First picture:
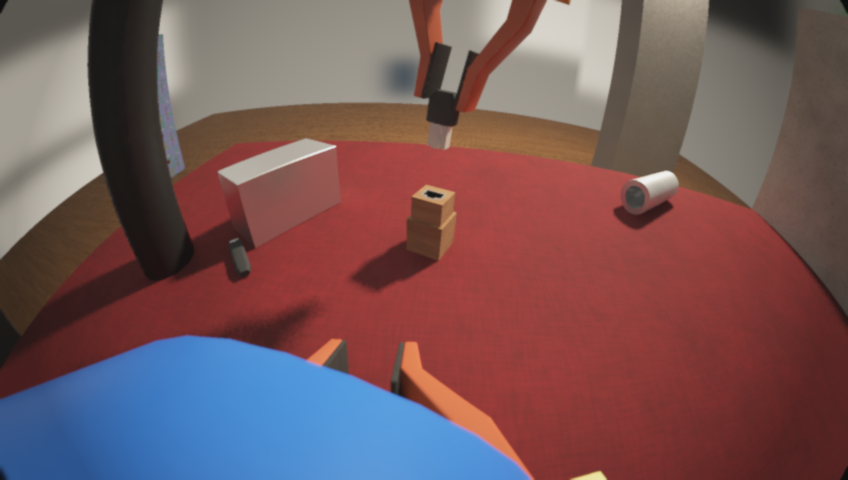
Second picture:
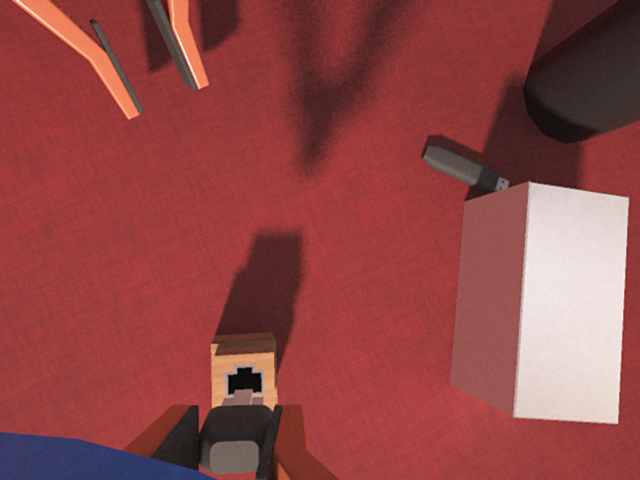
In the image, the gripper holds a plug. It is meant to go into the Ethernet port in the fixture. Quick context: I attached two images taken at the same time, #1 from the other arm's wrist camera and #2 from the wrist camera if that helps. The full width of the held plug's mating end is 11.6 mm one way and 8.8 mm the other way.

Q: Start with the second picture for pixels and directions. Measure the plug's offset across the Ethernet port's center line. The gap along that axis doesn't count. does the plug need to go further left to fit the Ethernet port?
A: no

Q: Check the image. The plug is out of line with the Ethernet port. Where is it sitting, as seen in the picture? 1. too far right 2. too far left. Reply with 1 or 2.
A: 2

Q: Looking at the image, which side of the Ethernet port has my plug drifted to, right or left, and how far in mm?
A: Left, 0.7 mm

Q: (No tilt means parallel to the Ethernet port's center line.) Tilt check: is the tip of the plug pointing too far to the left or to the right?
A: right
